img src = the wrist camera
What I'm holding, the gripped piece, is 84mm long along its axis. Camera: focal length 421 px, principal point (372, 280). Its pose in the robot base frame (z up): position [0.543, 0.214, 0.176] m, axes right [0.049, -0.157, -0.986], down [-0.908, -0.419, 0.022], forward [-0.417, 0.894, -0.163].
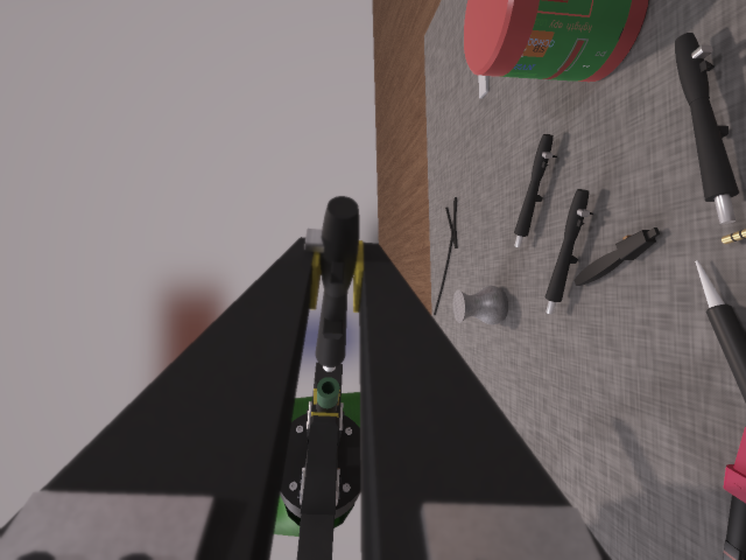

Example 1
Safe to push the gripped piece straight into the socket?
Yes. It's lined up and straight, so push it straight in.
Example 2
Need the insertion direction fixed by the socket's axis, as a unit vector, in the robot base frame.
[-0.88, 0.48, -0.01]
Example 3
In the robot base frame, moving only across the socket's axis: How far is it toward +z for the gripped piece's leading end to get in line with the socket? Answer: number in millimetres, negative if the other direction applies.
-0.2
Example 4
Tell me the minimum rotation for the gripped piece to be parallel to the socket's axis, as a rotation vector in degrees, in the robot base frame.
[0, 0, 1]
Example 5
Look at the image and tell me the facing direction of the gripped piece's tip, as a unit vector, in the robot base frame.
[-0.86, 0.50, 0.00]
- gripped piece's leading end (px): (329, 365)
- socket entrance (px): (328, 387)
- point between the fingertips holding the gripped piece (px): (338, 258)
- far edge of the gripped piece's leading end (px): (329, 359)
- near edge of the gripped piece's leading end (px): (329, 372)
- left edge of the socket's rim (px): (321, 387)
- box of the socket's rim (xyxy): [321, 381, 334, 394]
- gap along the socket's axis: 21.8 mm
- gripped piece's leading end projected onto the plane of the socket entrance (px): (327, 388)
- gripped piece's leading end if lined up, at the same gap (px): (329, 365)
